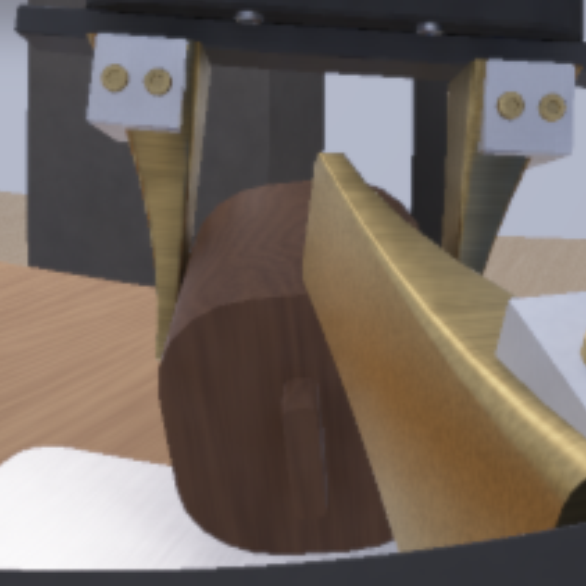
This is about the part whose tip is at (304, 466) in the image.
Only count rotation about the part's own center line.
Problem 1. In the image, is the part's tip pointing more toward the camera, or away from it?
toward
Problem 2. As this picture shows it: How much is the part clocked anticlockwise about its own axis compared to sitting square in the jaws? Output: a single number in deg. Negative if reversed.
11.3
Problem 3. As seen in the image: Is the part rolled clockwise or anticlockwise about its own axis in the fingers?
anticlockwise
